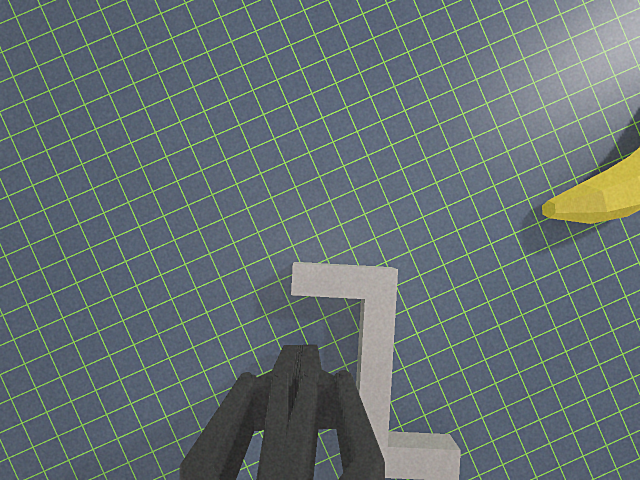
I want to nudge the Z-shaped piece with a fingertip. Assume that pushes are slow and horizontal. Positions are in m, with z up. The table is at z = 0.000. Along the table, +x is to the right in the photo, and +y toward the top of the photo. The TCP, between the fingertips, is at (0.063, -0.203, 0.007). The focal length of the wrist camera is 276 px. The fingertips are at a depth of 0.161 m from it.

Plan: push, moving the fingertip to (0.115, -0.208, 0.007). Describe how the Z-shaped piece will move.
It slides along with almost no turn.

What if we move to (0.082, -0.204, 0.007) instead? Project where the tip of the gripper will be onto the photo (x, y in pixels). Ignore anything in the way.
(333, 362)

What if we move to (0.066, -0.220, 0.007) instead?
(304, 391)

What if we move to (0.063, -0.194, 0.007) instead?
(300, 345)

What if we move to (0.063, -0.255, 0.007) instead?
(300, 450)

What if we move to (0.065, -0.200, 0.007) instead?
(304, 355)
